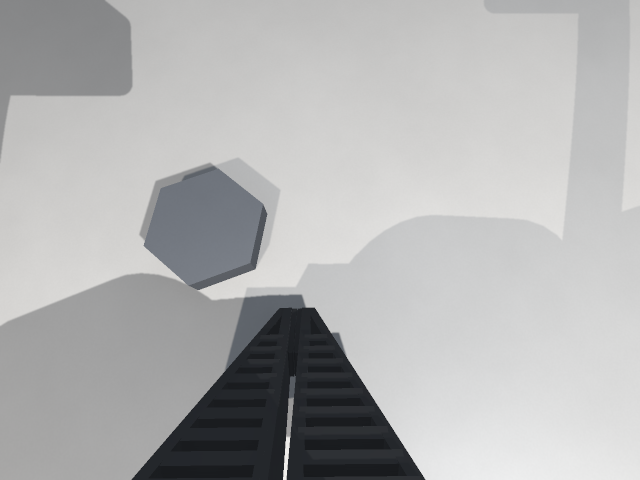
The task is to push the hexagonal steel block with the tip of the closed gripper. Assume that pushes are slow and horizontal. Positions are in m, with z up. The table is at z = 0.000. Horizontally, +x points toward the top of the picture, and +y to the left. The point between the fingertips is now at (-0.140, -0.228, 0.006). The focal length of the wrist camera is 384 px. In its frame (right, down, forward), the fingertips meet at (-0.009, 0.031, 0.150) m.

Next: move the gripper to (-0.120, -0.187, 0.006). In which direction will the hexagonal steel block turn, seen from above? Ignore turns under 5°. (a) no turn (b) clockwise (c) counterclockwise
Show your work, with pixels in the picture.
The push goes from (297, 319) to (197, 269).
In the picture, it goes mostly left.
The center of mass is at (208, 229).
The push's line passes below the center of mass.
Pushing left, below the center of mass, turns it clockwise.
Answer: b

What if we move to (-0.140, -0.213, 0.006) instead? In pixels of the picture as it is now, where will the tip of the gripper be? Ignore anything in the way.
(259, 321)
